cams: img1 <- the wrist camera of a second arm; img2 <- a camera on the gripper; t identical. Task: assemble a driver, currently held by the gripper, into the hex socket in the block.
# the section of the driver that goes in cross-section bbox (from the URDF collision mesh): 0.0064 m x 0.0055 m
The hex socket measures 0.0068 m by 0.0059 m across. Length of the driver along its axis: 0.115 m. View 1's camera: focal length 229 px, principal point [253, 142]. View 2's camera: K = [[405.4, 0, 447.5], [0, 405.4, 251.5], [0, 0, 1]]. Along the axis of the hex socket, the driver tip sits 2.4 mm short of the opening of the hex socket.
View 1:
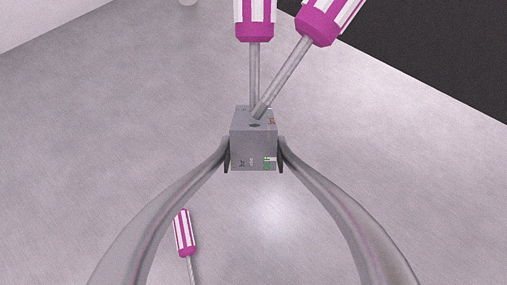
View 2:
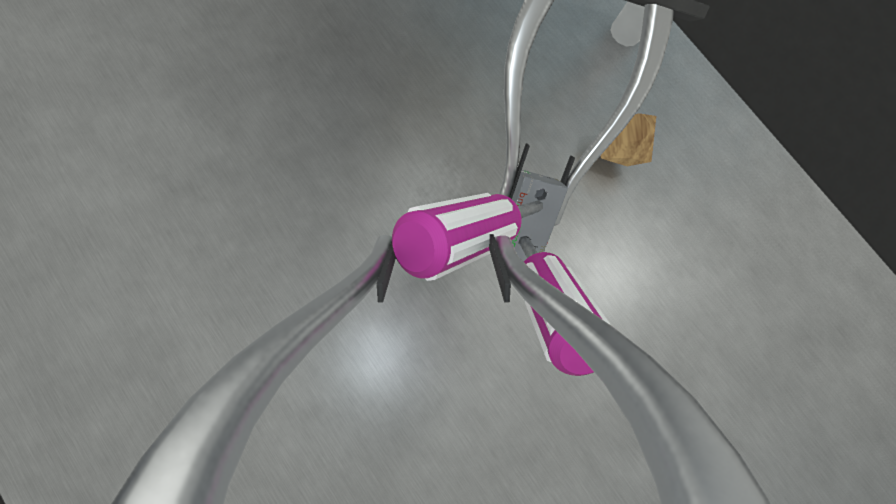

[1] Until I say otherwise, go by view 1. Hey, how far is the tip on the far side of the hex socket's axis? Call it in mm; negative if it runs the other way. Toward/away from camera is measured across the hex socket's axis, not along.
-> 5.8
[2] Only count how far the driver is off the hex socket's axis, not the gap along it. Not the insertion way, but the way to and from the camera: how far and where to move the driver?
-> 5.8 mm closer to the camera
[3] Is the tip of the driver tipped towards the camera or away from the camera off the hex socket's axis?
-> Towards
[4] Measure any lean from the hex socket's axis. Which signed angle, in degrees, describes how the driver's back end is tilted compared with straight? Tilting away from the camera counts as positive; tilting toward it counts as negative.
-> +2°
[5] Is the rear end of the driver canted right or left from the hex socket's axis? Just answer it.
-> Right
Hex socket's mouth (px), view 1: [254, 124]
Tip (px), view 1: [254, 117]
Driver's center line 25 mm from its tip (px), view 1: [280, 79]
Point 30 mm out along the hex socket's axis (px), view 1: [254, 67]
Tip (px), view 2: [538, 206]
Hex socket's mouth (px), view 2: [541, 195]
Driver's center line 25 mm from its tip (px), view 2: [521, 211]
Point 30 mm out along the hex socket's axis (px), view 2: [555, 209]
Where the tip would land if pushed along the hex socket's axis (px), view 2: [537, 204]
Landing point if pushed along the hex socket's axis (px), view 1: [254, 121]
